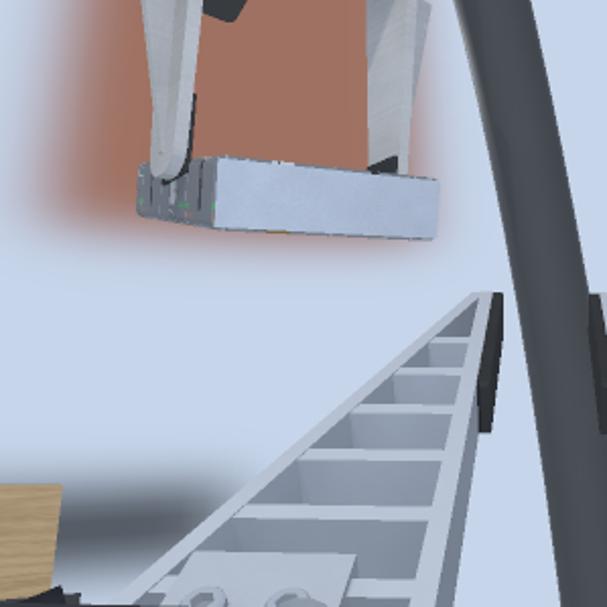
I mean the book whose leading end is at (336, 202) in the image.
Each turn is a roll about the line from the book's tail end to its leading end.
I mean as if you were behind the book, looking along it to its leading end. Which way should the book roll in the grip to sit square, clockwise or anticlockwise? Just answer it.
anticlockwise

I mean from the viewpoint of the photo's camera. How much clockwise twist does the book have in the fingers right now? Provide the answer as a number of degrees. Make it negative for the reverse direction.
-8
